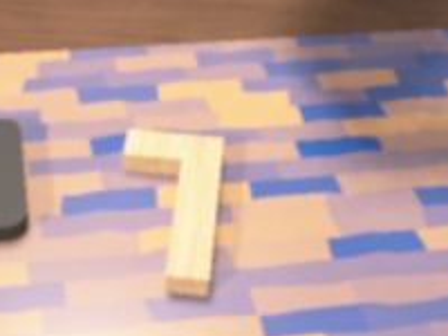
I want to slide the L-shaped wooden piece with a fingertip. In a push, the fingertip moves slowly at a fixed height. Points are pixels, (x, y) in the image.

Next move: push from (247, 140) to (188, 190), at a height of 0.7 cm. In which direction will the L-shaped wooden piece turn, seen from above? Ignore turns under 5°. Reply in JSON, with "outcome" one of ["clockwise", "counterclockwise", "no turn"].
{"outcome": "counterclockwise"}
